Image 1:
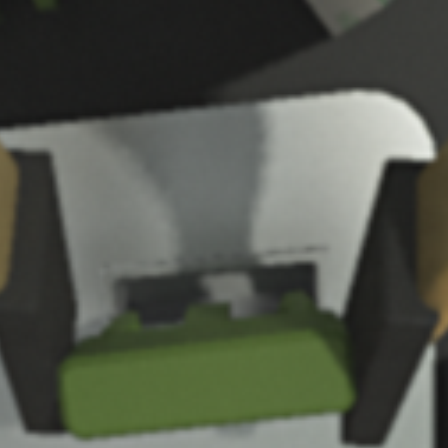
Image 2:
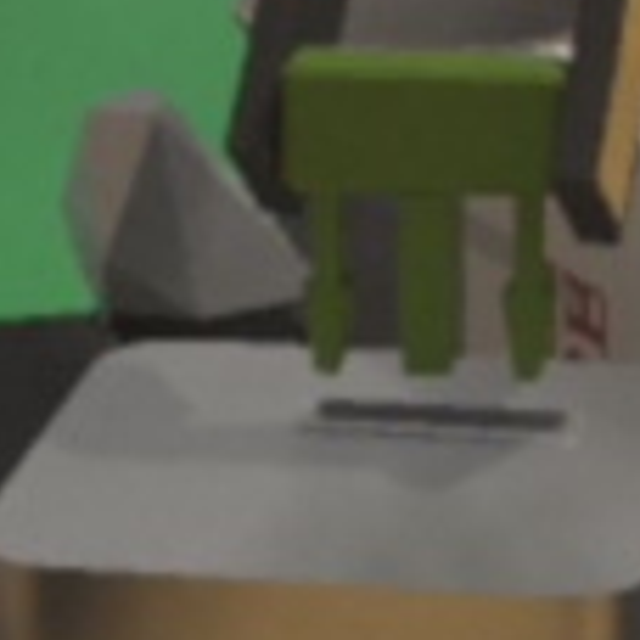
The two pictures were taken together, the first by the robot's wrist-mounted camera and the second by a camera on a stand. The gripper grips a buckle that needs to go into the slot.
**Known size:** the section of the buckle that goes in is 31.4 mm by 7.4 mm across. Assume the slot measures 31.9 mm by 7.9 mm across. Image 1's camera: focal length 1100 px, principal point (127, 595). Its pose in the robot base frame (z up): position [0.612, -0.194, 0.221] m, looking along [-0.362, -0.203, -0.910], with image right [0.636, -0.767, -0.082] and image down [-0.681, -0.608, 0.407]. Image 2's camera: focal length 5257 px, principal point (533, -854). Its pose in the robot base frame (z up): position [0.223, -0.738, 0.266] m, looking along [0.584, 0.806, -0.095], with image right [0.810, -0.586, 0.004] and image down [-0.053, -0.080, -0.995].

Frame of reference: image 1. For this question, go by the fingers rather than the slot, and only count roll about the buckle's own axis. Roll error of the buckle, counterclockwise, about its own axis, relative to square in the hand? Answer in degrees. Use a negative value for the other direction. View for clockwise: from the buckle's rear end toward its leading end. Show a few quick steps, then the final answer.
Across its leading end, its midline runs from (120, 338) to (306, 315)
Square in the fingers, that would run from (119, 323) to (306, 330)
So it's rolled about 9° counterclockwise
Final answer: 9
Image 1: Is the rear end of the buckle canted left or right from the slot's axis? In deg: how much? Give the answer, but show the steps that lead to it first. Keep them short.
Leading end at (212, 327)
30 mm back along its center line: (206, 370)
If it were straight, that would be at (209, 370)
The difference has a component of 2.8 px left
At about 7.92 px/mm, that's 2.8 / 7.92 = 0.4 mm
Its rear end leans asin(0.4 / 30) = 1° that way, so its leading end points right
Final answer: Left, 1 degree
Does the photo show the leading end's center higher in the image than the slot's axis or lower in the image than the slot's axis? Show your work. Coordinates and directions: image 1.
Leading end at (212, 327), slot at (215, 295)
Gap along the axis ≈ 7.2 mm
Pushed straight in, it lands at (212, 318)
Its miss has a component of 23.8 px toward the bottom of the picture
Scale that way ≈ 6.47 px/mm
Offset = 23.8 / 6.47 = 3.7 mm
Final answer: Lower
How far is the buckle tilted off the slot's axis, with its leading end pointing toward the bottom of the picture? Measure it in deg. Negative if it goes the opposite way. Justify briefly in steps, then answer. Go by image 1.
Leading end at (212, 327)
30 mm back along its center line: (206, 370)
If it were straight, that would be at (209, 370)
The difference has a component of 0.4 px toward the bottom of the picture
At about 7.81 px/mm, that's 0.4 / 7.81 = 0.1 mm
Its rear end leans asin(0.1 / 30) = 0° that way
Final answer: 0
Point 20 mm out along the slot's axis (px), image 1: (213, 317)
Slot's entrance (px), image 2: (439, 415)
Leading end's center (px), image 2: (429, 368)
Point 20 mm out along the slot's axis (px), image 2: (440, 260)
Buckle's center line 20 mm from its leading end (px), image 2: (428, 211)
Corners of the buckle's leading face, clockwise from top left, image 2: (322, 355), (545, 362), (538, 381), (313, 374)
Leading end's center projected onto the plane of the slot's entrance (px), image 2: (429, 424)
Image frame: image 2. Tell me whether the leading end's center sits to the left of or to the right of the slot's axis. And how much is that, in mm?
Left, 1.3 mm
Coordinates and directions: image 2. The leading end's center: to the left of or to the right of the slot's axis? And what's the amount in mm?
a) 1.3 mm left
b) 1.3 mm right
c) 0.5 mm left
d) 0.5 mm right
a
